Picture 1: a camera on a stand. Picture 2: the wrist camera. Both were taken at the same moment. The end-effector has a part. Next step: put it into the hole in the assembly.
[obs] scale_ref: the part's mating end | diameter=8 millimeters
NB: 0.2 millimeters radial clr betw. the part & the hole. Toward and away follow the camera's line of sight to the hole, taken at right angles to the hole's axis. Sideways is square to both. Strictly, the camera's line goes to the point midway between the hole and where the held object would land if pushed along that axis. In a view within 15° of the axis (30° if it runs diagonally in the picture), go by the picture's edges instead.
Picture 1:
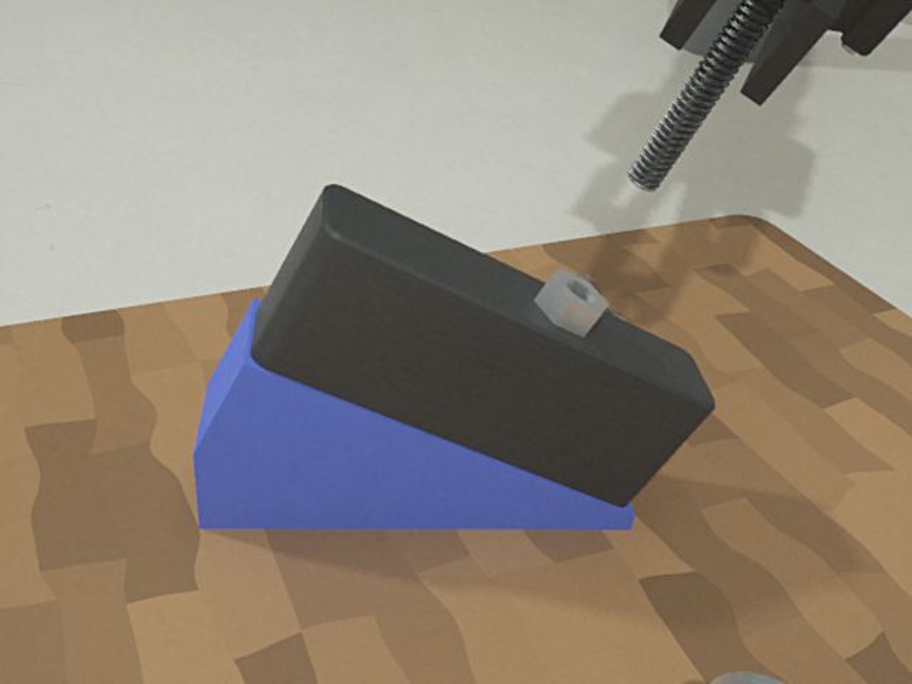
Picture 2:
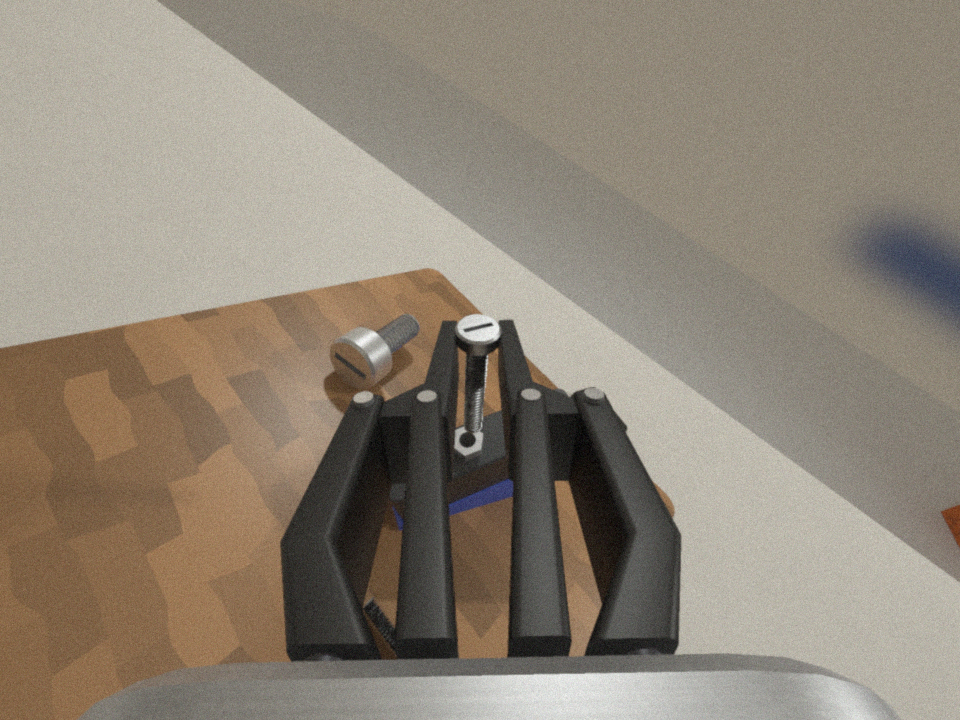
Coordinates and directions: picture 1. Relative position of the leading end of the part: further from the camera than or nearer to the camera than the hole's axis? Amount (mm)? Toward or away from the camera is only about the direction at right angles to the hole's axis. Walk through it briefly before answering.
Picture 1: tip at [641, 181], hole at [580, 290]
Picture 2: tip at [472, 426], hole at [467, 439]
Let g be the gap along the axis, d the offset away from picture 1's camera, and s the offset to the right in picture 1
s ≈ -3.7 mm
In picture 1 it looks 27.6 mm out along the axis: 0.94 g + 0.35 d = 27.6
In picture 2 it looks 5.4 mm out along the axis: 0.41 g - 0.9 d + 0.16 s = 5.4
Solving: g = 27.2 mm, d = 5.7 mm
Final answer: further, 5.7 mm

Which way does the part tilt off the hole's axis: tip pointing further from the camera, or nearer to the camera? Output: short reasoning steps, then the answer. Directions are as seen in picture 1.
If it were straight, the part would be seen about 77° from end-on
It's seen about 67° from end-on
Its tail end leans 77 - 67 = 10° nearer to the camera, so its tip points further from the camera
Final answer: further

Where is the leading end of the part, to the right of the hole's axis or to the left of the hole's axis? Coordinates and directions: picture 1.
left

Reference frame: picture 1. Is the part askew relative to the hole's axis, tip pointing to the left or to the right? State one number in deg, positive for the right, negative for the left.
2

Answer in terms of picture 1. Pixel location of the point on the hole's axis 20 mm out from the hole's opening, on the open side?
[631, 222]

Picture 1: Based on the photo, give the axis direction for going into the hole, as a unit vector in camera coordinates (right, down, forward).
[-0.50, 0.73, 0.46]

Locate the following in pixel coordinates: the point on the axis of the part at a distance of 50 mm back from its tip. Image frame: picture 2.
[477, 338]

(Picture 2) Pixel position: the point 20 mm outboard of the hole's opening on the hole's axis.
[466, 421]

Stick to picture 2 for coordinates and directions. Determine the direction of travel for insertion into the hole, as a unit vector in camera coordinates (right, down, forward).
[0.01, 0.58, 0.82]

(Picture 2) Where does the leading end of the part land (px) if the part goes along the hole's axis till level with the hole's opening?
[473, 451]

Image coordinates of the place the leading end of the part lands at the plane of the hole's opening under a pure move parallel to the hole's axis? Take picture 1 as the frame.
[572, 274]

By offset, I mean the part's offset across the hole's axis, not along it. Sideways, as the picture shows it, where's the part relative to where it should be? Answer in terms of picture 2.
Too far right

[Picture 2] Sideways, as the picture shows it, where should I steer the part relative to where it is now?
Further left
